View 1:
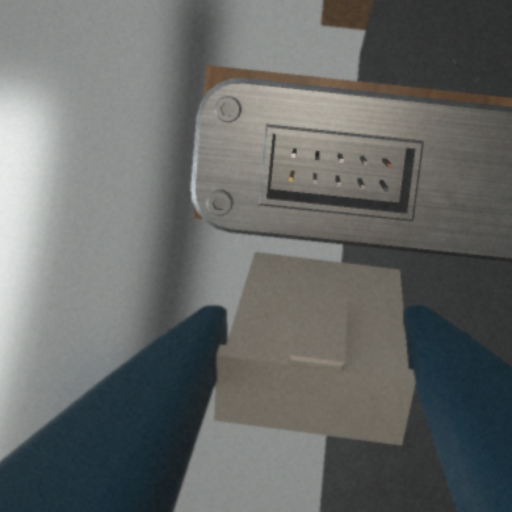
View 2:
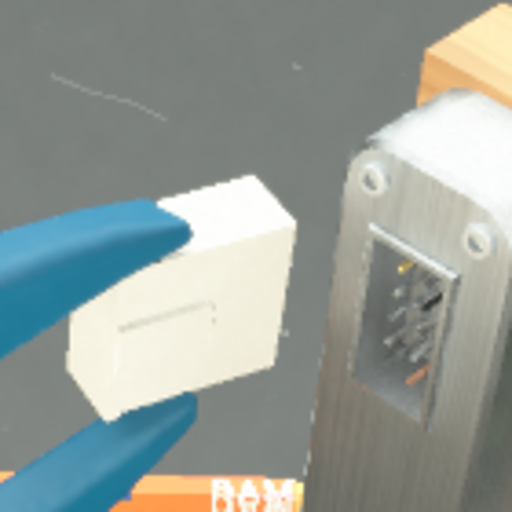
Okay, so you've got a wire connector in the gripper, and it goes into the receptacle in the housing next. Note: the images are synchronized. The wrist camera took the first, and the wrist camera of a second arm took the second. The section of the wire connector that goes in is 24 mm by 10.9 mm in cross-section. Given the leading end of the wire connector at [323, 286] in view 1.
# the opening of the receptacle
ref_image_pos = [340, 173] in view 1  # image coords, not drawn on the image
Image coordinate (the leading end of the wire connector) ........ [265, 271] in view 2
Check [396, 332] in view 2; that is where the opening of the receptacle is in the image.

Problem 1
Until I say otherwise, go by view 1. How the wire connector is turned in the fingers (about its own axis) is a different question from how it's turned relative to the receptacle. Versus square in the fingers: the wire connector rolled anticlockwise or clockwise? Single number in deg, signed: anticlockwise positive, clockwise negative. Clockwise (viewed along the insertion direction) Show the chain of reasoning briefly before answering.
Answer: Across its leading end, its midline runs from [253, 278] to [394, 295]
Square in the fingers, that would run from [253, 283] to [395, 290]
So it's rolled about 6° clockwise
Final answer: -6
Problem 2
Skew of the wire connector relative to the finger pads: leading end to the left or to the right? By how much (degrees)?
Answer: 4 degrees right
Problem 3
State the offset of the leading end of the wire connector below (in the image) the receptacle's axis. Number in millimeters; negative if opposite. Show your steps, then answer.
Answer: Leading end at [323, 286], receptacle at [340, 173]
Gap along the axis ≈ 4.4 mm
Pushed straight in, it lands at [323, 278]
Its miss has a component of 104.9 px toward the bottom of the picture
Scale that way ≈ 5.64 px/mm
Offset = 104.9 / 5.64 = 18.6 mm
Final answer: 18.6
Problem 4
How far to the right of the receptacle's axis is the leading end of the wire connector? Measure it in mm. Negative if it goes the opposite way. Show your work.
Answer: Leading end at [323, 286], receptacle at [340, 173]
Gap along the axis ≈ 4.4 mm
Pushed straight in, it lands at [323, 278]
Its miss has a component of 16.7 px to the left
Scale that way ≈ 5.77 px/mm
Offset = 16.7 / 5.77 = 2.9 mm
Final answer: -2.9
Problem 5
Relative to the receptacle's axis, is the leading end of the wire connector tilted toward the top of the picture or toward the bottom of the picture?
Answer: Up
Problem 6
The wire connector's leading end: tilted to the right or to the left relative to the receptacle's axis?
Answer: Right
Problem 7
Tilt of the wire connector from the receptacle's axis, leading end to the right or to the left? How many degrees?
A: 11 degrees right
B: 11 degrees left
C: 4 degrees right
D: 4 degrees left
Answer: C
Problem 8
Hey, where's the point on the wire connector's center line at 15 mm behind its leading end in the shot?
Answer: [317, 347]
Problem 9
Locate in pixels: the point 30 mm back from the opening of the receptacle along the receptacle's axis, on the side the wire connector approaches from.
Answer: [350, 208]
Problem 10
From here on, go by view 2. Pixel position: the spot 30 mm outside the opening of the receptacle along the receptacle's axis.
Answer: [233, 445]
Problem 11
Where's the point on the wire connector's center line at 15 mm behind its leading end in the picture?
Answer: [164, 301]
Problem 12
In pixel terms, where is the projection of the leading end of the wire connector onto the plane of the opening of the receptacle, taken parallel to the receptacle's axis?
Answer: [288, 256]
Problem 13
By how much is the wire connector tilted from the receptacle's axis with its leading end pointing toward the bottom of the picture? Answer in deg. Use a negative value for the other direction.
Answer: 15
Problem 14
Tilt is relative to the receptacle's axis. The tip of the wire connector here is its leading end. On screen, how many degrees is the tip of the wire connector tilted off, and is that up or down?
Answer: 15°, down
